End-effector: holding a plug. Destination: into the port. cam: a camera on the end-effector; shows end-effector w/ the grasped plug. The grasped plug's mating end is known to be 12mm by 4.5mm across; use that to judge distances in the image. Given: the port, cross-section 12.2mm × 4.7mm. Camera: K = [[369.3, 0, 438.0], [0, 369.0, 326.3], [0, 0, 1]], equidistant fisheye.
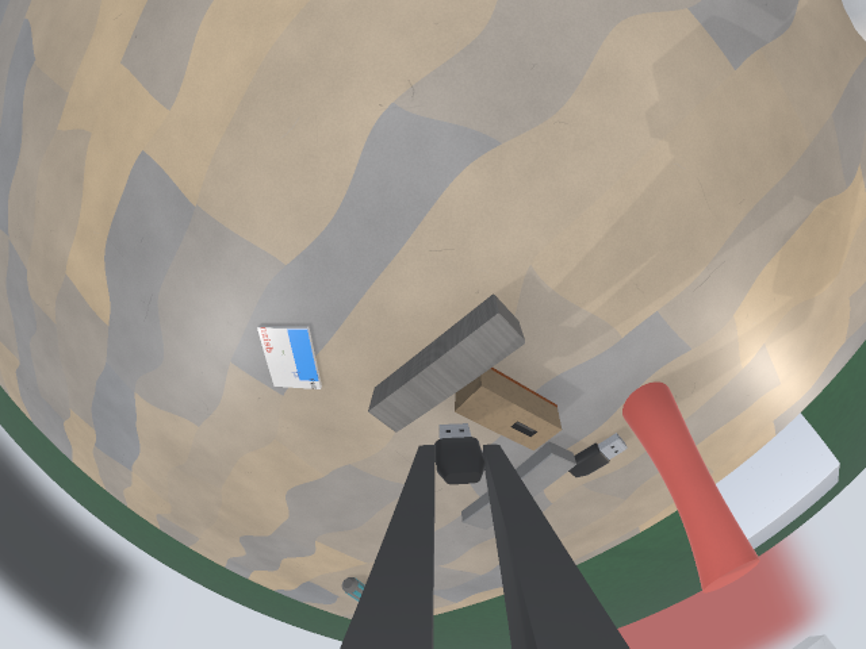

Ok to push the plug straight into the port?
No. Swing the plug's tail end 10° left and 17° farther from the camera, pivoting on its tip. Turn it 34° clockwise, as seen from its tail end. Move the plug 29.7 mm right and 7.8 mm farther from the camera. Then push it straight in.
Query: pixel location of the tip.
(453, 428)
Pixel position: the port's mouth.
(524, 429)
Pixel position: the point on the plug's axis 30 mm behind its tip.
(462, 473)
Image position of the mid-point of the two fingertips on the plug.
(459, 450)
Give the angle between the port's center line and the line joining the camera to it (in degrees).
50°
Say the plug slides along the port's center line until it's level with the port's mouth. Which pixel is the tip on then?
(454, 419)
